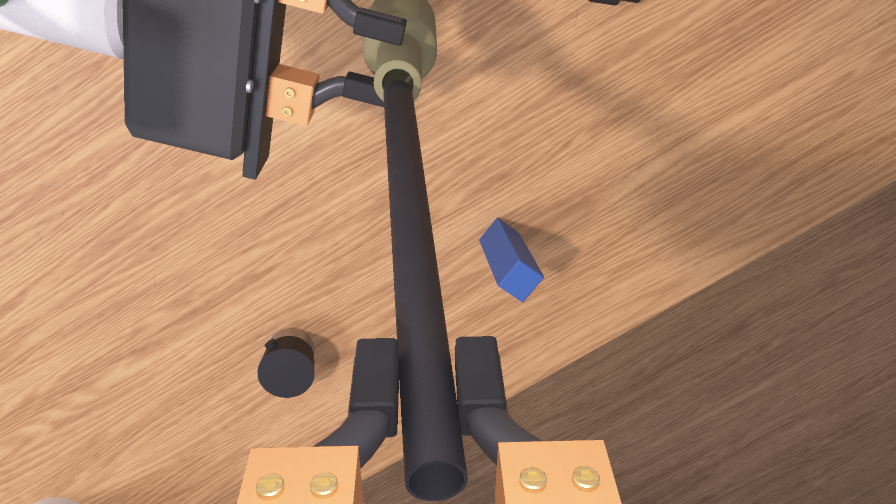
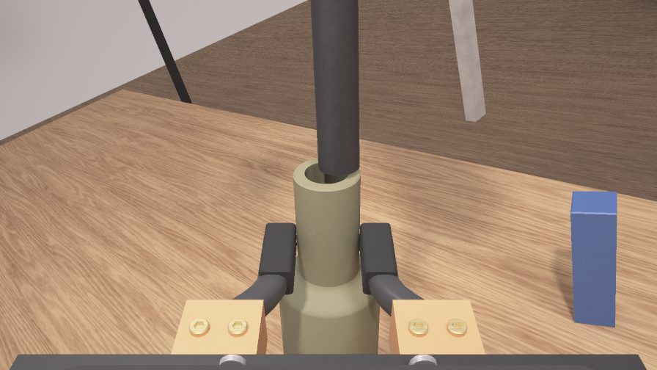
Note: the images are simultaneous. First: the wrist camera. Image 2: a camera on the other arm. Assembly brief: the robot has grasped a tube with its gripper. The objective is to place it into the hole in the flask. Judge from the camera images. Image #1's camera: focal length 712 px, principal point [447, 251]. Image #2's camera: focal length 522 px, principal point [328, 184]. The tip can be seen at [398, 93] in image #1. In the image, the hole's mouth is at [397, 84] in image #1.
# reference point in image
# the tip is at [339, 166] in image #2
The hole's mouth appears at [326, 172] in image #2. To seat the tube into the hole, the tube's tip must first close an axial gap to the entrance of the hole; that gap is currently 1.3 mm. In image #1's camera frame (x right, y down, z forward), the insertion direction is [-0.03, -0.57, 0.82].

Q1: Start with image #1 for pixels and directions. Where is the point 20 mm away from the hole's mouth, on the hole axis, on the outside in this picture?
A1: [396, 106]

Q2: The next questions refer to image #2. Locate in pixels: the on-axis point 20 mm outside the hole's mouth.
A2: [325, 99]

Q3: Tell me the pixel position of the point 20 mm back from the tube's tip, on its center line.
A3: [336, 90]

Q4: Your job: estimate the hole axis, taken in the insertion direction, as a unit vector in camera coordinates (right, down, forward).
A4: [0.02, 0.86, 0.51]

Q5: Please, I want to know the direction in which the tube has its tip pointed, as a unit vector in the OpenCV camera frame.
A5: [0.04, 0.89, 0.46]

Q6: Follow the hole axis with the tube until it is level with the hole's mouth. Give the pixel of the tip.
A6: [339, 170]

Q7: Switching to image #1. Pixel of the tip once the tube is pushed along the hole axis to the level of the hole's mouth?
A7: [398, 92]

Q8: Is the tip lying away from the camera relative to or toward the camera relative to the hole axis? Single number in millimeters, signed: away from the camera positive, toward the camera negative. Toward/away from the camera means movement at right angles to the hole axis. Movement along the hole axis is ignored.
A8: 3.2

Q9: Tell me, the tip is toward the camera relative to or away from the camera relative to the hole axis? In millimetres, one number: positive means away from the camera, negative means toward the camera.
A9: 3.2

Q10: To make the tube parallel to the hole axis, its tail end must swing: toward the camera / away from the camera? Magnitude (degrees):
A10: 1 degree away

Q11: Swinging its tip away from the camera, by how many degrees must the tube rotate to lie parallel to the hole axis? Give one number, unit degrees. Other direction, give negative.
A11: -1

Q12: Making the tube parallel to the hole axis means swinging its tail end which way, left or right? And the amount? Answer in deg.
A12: 3 degrees left

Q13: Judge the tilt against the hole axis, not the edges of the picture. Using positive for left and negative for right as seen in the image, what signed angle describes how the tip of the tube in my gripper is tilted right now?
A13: 3°

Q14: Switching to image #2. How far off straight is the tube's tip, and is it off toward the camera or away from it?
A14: 3°, toward the camera

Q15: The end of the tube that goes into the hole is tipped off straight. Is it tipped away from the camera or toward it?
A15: toward
